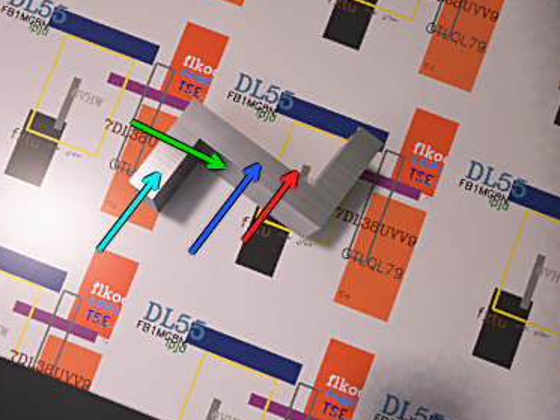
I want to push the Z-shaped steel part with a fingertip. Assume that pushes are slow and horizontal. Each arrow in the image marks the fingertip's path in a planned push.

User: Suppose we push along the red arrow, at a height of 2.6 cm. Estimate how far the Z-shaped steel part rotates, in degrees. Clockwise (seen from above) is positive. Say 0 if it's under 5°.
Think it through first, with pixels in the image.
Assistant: The push goes from (244, 239) to (295, 173).
In the image, it goes mostly up.
The center of mass is at (252, 173). Projected to the push's height, it's at (254, 167).
The push's line passes right of the center of mass.
Pushing up, right of the center of mass, turns it counterclockwise.
Answer: -23
